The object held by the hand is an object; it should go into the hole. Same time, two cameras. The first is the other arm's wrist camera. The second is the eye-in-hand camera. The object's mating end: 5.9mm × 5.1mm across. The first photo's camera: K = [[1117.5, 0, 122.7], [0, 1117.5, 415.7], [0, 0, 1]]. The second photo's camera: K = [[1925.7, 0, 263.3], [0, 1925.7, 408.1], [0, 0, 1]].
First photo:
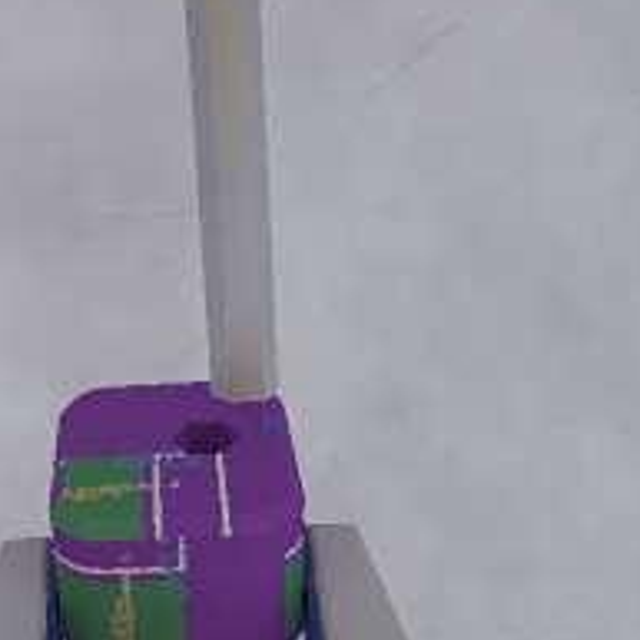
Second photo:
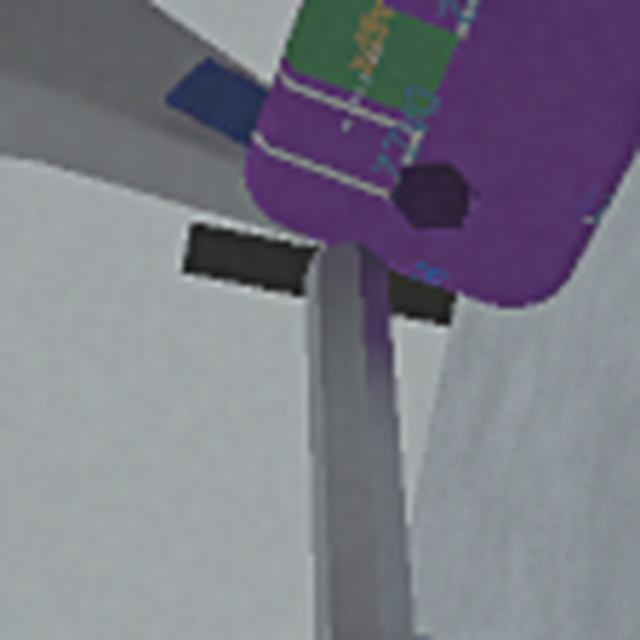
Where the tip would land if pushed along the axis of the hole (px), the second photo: (362, 214)

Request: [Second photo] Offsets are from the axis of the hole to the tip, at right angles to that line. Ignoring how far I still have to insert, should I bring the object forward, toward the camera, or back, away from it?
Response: I should bring it forward.
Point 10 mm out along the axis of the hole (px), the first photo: (201, 342)
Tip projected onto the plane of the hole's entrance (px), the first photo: (246, 459)
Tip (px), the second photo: (345, 268)
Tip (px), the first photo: (245, 396)

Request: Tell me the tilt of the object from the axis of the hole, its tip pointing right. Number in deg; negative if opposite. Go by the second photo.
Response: -13
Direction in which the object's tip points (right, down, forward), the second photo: [0.00, -0.69, 0.73]
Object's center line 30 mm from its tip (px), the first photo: (224, 37)

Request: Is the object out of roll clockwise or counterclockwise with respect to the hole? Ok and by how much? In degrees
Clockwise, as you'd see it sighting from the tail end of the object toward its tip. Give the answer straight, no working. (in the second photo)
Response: Counterclockwise, 2°
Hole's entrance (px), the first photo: (204, 436)
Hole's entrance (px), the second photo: (433, 198)
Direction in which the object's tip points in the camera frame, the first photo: [0.09, 0.94, 0.32]
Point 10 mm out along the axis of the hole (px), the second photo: (411, 281)
